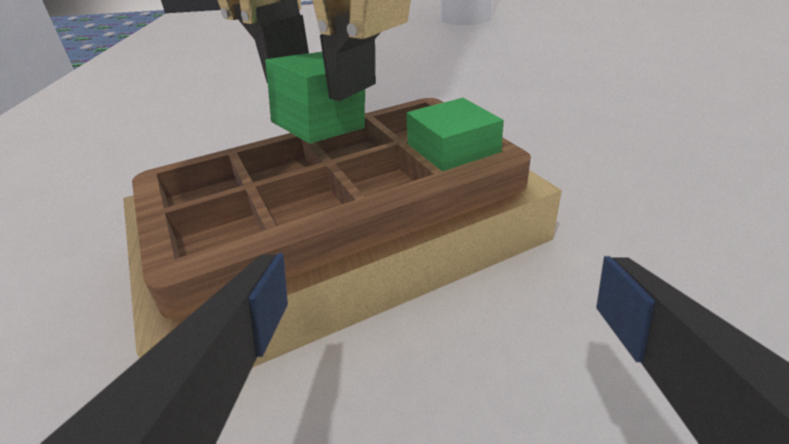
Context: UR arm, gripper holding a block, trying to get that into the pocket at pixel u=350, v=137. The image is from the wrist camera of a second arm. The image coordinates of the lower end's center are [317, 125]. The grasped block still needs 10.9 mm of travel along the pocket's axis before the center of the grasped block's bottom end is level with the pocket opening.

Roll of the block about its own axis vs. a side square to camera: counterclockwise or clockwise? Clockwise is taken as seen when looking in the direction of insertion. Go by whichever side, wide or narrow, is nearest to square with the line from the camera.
counterclockwise
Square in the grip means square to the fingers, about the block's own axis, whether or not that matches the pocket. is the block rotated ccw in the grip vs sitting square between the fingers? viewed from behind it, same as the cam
no
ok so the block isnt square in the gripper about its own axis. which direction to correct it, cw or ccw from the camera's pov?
ccw
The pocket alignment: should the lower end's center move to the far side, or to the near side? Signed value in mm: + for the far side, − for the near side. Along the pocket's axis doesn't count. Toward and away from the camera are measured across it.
5.0
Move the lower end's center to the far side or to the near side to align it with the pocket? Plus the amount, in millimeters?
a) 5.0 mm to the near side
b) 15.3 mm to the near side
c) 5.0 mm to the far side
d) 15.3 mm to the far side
c
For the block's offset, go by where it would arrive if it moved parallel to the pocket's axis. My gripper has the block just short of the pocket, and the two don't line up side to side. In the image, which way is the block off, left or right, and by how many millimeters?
Left, 15.0 mm
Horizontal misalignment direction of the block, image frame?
left
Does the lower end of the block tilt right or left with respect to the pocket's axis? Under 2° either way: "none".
left
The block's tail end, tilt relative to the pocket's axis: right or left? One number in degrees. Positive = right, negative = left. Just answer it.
7.1
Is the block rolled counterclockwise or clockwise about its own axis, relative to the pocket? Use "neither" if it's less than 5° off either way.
counterclockwise
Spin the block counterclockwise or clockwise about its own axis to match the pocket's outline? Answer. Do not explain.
clockwise
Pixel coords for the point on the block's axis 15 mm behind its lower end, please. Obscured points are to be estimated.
[316, 94]
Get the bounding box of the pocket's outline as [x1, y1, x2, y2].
[308, 118, 394, 159]
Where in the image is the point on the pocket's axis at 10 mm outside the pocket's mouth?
[348, 118]
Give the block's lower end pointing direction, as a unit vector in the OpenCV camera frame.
[-0.06, 0.85, 0.53]
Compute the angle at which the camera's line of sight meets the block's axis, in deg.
68.7
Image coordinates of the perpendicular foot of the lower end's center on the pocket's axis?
[347, 117]
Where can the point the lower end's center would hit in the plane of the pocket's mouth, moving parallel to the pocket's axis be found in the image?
[321, 145]
